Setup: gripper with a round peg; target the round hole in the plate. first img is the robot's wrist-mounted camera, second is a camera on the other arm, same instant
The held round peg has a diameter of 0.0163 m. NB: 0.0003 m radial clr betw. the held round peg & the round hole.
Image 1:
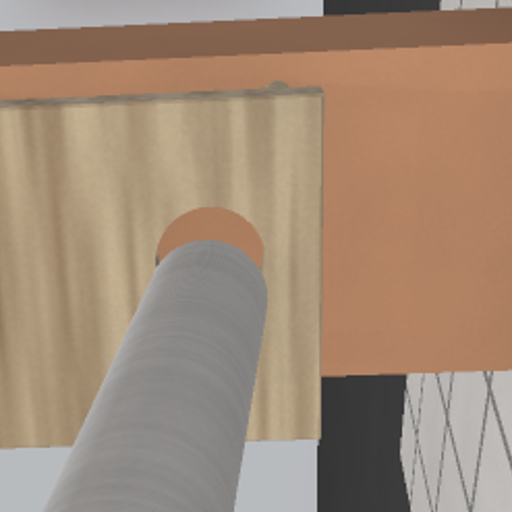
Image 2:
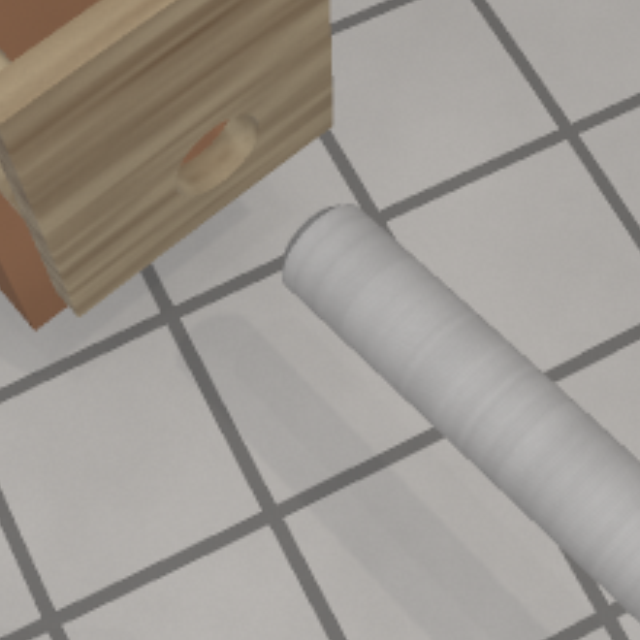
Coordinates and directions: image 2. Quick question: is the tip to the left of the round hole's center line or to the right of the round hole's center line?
Right
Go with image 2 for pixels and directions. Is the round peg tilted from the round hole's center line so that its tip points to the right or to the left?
Left
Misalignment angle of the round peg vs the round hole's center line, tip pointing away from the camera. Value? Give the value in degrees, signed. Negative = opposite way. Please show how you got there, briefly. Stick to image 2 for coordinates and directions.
If it were straight, the round peg would be seen about 69° from end-on
It's seen about 65° from end-on
Its rear end leans 69 - 65 = 4° nearer to the camera, so its tip points further from the camera
Final answer: 4
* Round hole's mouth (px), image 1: (210, 261)
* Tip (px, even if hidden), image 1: (209, 294)
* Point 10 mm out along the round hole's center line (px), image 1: (210, 281)
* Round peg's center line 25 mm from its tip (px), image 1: (189, 357)
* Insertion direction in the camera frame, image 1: [0.03, -0.47, 0.88]
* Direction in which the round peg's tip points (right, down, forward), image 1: [0.12, -0.44, 0.89]
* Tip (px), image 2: (313, 238)
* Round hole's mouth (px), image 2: (217, 155)
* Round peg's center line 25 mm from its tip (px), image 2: (428, 344)
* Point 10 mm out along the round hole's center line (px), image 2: (257, 197)
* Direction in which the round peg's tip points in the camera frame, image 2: [-0.67, -0.65, 0.36]
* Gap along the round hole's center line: 21.1 mm
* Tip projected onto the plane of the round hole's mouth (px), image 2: (226, 149)
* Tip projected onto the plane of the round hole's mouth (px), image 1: (209, 249)
